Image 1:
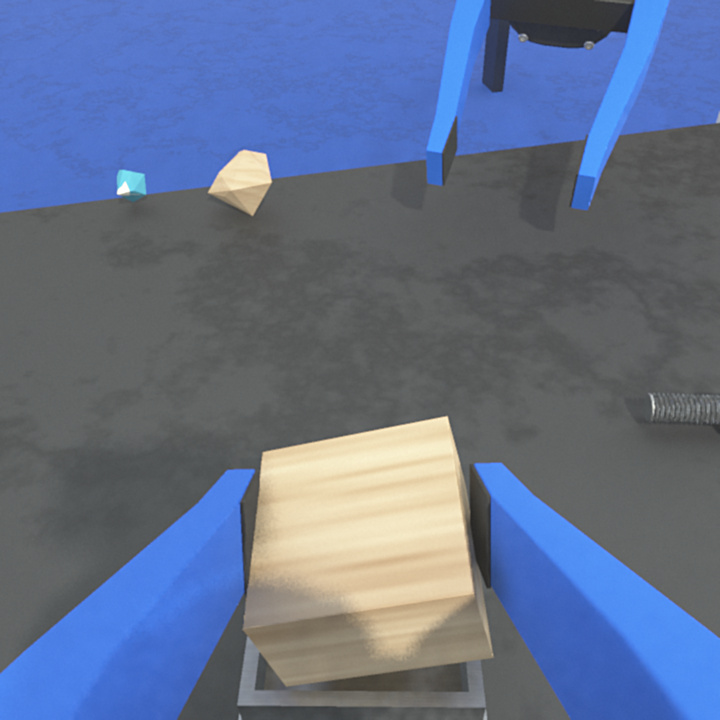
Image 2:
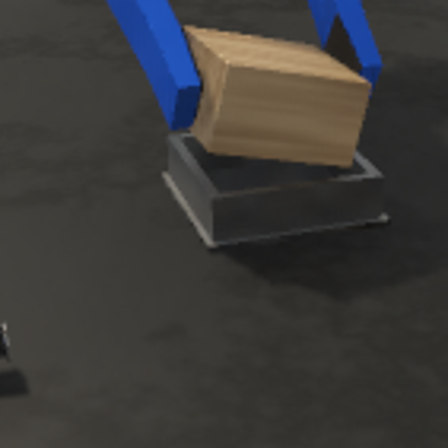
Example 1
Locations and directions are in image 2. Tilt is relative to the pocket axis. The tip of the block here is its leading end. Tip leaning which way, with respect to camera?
Toward the camera.

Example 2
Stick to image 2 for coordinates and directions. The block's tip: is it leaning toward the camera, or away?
toward

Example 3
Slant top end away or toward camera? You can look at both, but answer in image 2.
toward

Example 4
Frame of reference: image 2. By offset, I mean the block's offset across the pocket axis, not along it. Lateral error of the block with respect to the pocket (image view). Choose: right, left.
Left

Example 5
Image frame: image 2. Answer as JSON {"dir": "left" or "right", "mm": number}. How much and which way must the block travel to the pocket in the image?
{"dir": "right", "mm": 4.8}

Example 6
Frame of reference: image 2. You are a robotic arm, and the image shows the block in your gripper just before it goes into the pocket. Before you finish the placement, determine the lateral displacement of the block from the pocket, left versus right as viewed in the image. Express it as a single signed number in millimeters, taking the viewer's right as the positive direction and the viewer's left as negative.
-4.8 mm

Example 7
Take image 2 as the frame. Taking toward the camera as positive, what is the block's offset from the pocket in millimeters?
1.6 mm

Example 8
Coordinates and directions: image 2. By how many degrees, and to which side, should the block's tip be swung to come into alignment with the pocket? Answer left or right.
13 degrees, right
